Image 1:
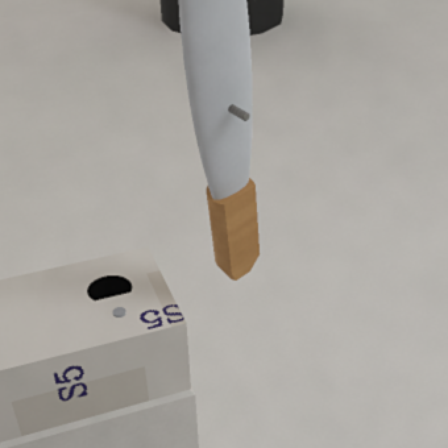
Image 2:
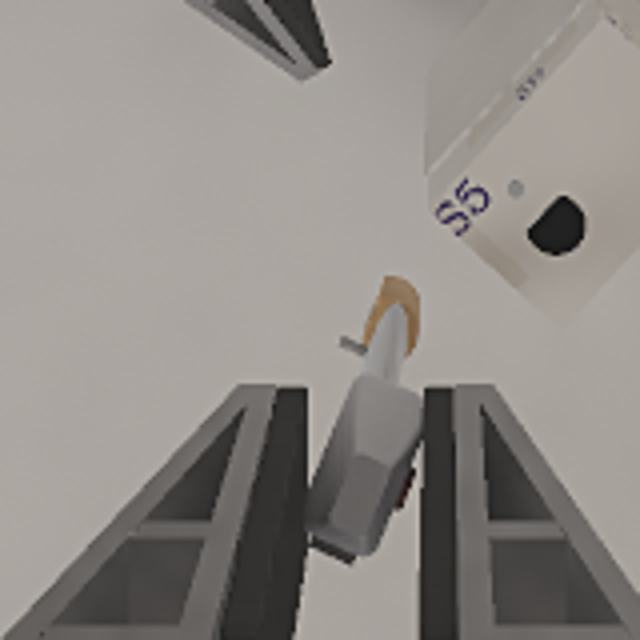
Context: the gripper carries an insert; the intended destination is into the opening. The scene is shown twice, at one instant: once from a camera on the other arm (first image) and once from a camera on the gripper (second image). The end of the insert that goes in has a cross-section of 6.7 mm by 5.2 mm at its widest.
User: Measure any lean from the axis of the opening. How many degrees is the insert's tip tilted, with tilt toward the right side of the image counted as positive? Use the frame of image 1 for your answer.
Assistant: 4°
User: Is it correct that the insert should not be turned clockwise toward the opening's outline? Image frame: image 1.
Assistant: No
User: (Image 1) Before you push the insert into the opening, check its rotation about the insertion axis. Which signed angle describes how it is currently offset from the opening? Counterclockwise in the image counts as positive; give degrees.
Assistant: +19°
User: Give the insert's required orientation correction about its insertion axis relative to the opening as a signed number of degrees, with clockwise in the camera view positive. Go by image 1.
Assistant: 19°
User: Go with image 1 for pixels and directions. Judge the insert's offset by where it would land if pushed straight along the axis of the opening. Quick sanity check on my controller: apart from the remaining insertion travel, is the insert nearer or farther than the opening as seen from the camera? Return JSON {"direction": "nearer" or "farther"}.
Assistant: {"direction": "nearer"}
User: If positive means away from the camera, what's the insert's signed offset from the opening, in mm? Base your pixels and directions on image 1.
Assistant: -4 mm
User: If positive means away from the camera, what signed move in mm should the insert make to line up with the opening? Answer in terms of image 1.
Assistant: +4 mm
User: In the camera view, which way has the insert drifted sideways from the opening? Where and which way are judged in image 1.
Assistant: To the right
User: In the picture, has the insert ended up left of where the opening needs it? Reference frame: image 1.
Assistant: No
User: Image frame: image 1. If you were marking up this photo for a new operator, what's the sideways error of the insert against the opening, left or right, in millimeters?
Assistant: Right, 20 mm
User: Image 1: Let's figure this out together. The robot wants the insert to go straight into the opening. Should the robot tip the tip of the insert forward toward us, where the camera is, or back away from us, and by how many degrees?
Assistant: Forward toward us, 7 degrees.
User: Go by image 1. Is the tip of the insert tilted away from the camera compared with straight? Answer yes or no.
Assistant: yes
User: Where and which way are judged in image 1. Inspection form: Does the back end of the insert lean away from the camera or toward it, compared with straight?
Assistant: The back end leans 7° toward the camera.
